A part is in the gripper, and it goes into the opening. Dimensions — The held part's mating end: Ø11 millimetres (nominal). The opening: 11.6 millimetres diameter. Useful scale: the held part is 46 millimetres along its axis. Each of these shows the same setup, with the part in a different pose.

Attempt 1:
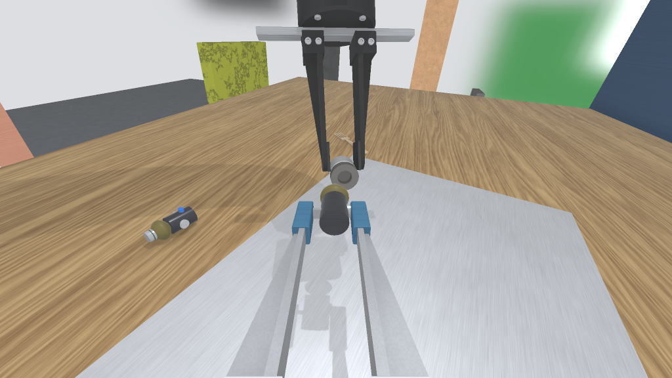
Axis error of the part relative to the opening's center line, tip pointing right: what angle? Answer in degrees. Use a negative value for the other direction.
7

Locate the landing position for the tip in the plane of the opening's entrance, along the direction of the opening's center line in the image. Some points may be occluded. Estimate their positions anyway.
(332,180)

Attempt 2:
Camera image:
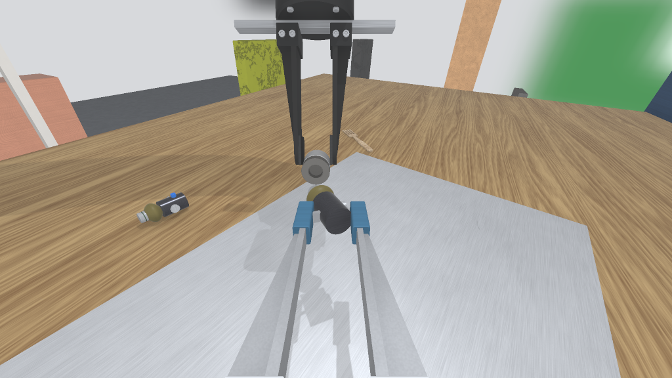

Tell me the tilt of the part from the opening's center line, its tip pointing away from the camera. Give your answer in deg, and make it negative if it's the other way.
6

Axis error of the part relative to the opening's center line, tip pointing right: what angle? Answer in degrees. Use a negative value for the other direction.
-23

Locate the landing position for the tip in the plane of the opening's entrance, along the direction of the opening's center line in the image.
(316,179)

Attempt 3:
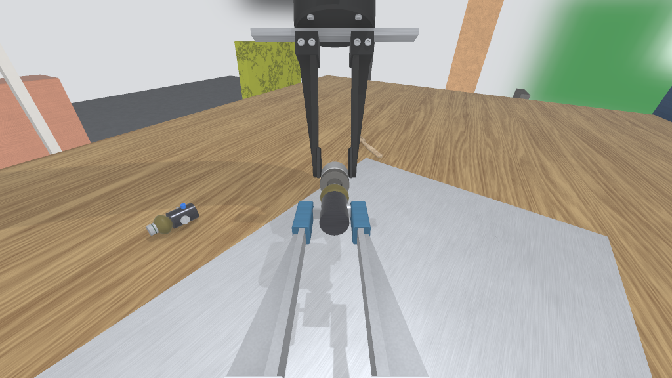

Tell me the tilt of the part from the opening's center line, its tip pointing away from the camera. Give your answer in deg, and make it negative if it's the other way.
0

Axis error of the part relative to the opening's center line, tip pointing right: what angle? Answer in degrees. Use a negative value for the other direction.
0

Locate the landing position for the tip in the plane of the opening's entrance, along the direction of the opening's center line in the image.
(334,185)

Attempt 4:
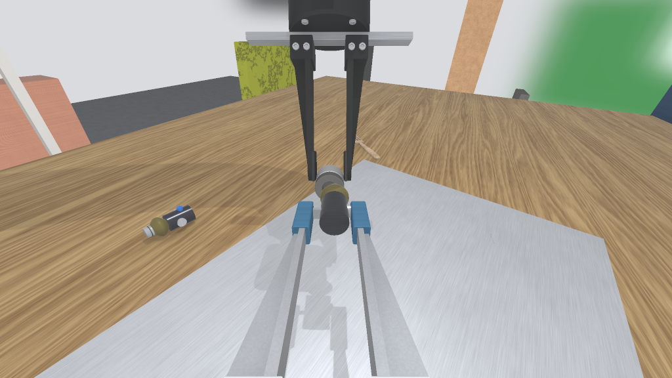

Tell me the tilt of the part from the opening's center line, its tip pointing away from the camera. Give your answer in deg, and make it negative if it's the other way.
0

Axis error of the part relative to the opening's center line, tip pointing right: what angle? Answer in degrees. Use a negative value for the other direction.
0

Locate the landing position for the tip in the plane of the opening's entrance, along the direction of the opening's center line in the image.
(334,185)
